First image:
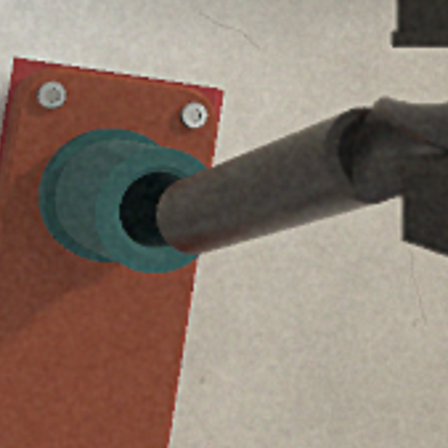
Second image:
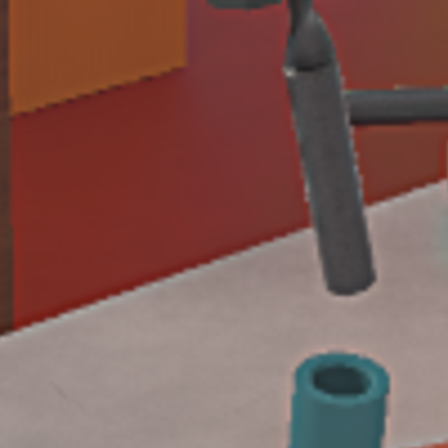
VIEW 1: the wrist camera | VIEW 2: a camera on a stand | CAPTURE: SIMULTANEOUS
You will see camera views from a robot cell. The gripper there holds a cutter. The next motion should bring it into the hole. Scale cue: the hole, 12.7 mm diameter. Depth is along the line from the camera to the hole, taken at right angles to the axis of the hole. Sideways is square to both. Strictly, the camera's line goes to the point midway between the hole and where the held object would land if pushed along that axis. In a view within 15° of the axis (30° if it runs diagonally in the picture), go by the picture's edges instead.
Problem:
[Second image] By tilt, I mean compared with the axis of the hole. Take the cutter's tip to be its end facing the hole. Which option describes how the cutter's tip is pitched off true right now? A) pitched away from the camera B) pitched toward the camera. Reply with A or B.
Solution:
A

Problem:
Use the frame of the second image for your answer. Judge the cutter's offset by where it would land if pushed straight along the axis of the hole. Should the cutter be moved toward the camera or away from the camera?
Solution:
away from the camera

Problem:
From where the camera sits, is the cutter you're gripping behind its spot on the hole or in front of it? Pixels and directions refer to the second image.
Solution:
In front

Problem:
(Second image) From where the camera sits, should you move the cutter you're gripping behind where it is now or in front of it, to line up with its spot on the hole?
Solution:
Behind

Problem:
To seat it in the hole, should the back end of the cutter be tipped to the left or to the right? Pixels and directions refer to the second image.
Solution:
right

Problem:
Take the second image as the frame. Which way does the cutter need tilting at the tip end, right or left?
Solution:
Left

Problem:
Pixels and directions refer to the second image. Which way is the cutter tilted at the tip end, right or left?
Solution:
Right
